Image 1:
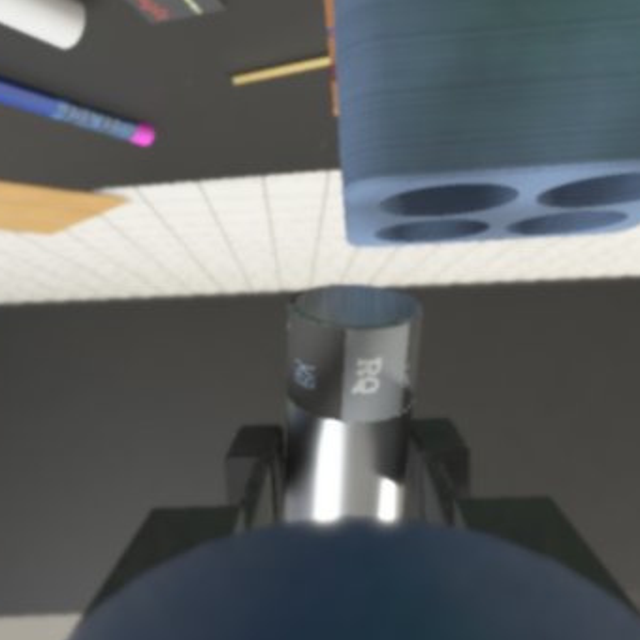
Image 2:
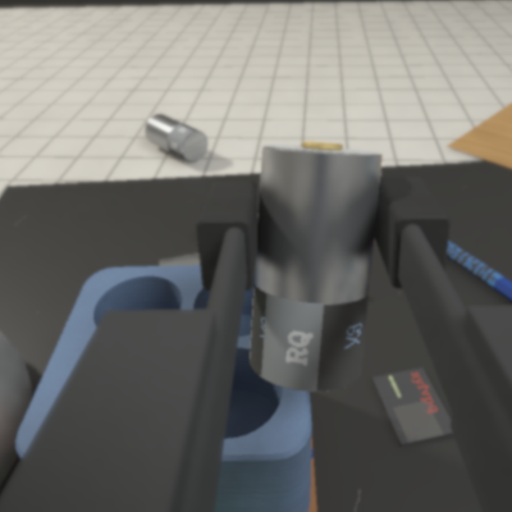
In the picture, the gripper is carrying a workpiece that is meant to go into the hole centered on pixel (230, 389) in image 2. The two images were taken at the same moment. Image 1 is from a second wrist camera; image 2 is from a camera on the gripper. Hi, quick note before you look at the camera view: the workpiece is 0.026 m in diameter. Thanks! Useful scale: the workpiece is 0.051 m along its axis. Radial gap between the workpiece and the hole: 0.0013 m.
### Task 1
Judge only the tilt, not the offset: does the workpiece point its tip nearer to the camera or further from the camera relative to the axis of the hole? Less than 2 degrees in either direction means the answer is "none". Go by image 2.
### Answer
nearer

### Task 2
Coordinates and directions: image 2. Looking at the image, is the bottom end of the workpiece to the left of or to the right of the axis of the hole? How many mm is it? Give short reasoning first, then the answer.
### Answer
Tip at (304, 363), hole at (230, 389)
Gap along the axis ≈ 20.8 mm
Pushed straight in, it lands at (304, 416)
Its miss has a component of 72.4 px to the right
Scale that way ≈ 3.79 px/mm
Offset = 72.4 / 3.79 = 19.1 mm
=> 19.1 mm right

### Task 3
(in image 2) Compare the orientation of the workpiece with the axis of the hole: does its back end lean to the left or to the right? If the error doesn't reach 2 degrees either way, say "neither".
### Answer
right

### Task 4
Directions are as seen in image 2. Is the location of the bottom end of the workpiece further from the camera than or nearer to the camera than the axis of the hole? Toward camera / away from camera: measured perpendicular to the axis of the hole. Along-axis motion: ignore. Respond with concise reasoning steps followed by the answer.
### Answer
Image 2: tip at (304, 363), hole at (230, 389)
Image 1: tip at (355, 303), hole at (447, 201)
Let g be the gap along the axis, d the offset away from image 2's camera, and s the offset to the right in image 2
s ≈ 19.1 mm
In image 2 it looks 2.6 mm out along the axis: 0.59 g + 0.8 d - 0.09 s = 2.6
In image 1 it looks 17.9 mm out along the axis: 0.98 g + 0.22 d - 0.01 s = 17.9
Solving: g = 20.7 mm, d = -9.8 mm
=> nearer
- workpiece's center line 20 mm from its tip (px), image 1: (349, 394)
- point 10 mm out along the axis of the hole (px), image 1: (449, 250)
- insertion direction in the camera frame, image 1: [-0.04, -1.00, 0.03]
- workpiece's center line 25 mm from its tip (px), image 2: (313, 259)
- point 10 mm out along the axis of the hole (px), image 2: (227, 365)
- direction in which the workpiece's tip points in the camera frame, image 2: [-0.06, 0.99, 0.16]
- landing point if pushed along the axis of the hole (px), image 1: (350, 198)
